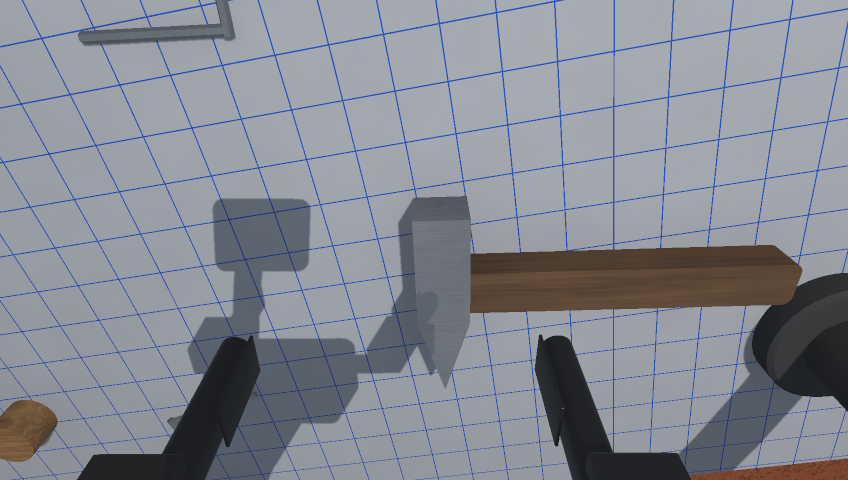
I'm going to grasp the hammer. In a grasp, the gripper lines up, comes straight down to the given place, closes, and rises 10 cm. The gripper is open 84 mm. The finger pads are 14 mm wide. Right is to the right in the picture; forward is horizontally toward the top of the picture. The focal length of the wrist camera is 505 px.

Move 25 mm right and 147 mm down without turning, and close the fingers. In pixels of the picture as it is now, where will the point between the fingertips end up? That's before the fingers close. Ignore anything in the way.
(455, 173)

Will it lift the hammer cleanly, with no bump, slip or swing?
No.

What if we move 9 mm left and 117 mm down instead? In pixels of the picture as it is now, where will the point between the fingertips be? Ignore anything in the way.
(390, 195)

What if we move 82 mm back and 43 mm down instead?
(406, 427)

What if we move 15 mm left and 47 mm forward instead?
(333, 211)

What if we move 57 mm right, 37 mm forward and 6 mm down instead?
(603, 235)

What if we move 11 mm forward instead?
(395, 322)

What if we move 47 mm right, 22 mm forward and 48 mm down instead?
(530, 216)

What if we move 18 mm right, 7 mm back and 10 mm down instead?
(453, 348)

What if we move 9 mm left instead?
(366, 352)
